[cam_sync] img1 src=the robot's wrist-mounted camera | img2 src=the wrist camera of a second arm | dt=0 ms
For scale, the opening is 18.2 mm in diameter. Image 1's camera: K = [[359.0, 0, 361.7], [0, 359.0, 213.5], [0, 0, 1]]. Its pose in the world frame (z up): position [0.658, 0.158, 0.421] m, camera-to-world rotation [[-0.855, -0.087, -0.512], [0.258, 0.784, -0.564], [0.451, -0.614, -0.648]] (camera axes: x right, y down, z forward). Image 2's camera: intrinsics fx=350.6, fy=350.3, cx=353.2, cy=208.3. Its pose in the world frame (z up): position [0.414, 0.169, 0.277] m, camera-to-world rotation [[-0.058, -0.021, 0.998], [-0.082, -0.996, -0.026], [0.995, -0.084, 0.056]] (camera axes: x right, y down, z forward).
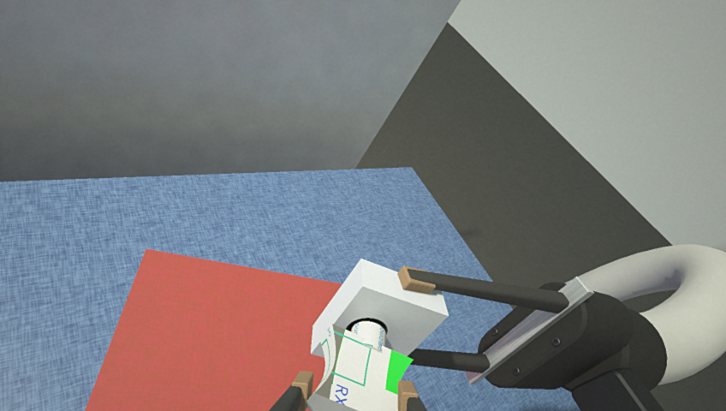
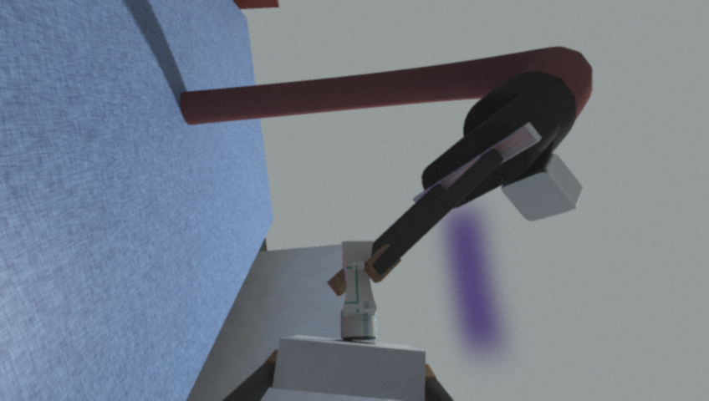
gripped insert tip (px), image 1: [368, 331]
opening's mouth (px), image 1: [366, 331]
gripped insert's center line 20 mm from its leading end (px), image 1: [362, 373]
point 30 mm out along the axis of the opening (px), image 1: [370, 395]
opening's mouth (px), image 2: [353, 341]
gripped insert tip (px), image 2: [358, 338]
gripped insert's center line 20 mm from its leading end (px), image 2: [357, 293]
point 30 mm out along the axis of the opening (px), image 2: [359, 273]
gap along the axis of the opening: 1.5 mm
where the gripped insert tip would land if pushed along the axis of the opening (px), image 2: [358, 342]
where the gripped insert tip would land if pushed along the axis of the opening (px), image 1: [368, 329]

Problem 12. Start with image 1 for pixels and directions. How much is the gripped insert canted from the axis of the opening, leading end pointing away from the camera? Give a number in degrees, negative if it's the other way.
-1

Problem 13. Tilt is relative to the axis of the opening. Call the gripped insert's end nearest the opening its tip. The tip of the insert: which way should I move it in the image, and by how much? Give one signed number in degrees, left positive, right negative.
11°

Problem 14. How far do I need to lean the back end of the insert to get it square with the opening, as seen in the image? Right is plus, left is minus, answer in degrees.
11°

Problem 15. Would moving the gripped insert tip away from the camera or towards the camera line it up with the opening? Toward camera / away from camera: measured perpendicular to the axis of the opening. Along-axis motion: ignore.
away

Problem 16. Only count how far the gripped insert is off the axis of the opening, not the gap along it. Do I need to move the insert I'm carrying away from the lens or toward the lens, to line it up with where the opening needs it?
I need to move it away from the lens.
